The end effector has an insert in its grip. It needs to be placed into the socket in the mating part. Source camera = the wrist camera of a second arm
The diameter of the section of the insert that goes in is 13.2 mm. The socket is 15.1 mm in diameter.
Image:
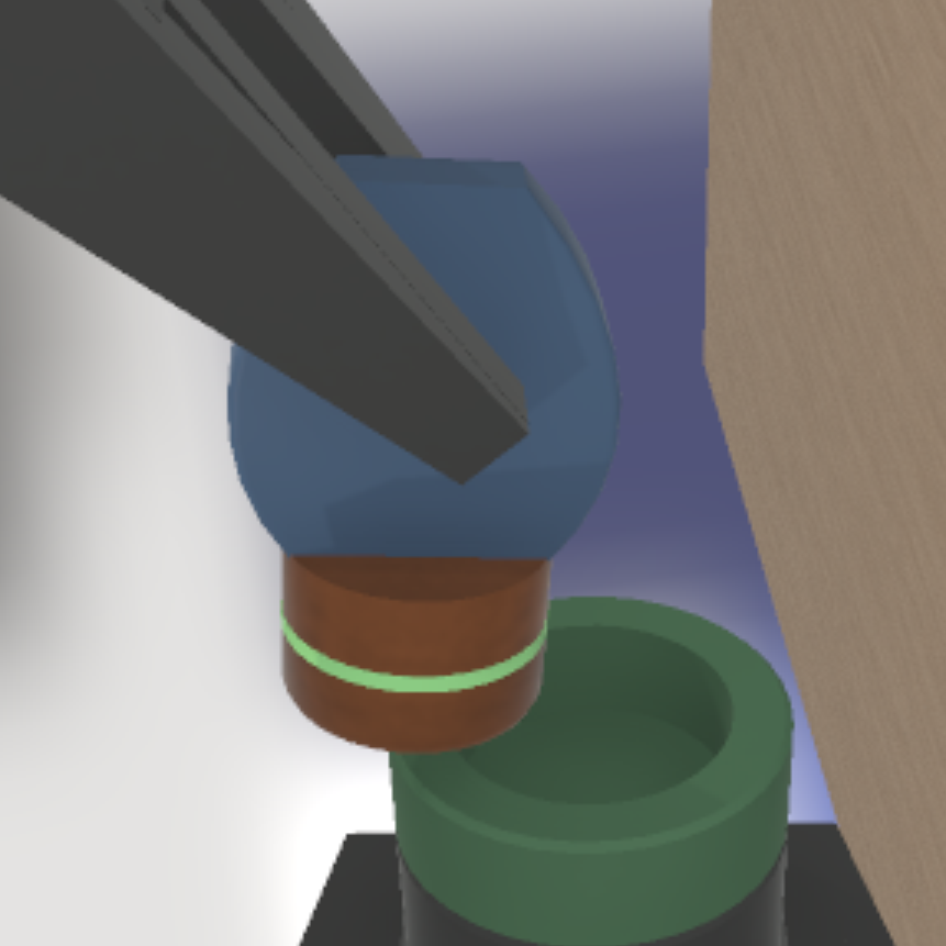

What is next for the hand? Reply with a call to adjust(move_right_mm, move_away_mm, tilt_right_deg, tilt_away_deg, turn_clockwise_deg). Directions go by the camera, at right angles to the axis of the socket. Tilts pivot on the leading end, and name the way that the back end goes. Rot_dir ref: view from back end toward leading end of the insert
adjust(9.1, 0.8, -6, -4, 0)

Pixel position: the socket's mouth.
[589, 710]

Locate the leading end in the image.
[412, 681]

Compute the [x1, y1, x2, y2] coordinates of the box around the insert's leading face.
[289, 616, 534, 752]

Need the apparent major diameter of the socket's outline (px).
286 px

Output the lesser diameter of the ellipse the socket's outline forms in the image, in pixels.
178 px

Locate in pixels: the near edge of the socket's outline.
[599, 804]

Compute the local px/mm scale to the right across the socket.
19.0

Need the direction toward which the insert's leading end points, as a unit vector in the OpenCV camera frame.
[-0.08, 0.82, 0.56]

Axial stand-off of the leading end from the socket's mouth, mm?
3.1 mm

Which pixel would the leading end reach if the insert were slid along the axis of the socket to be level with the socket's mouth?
[416, 728]

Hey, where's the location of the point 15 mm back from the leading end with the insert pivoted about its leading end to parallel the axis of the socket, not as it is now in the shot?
[391, 427]

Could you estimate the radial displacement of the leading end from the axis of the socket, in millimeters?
9.1 mm
